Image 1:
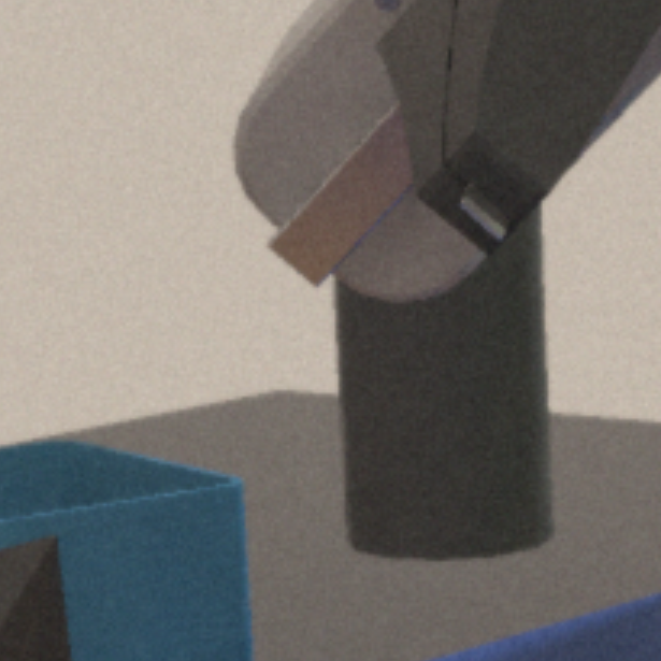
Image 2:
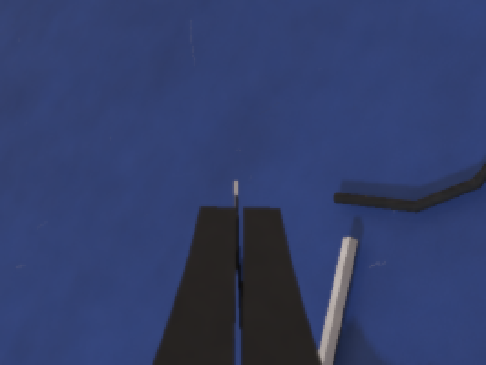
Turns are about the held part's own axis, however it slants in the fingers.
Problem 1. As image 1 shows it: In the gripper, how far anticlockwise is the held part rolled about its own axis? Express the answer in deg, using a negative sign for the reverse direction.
-1
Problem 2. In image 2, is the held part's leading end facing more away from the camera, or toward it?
Away
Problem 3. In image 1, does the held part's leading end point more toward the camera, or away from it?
Toward
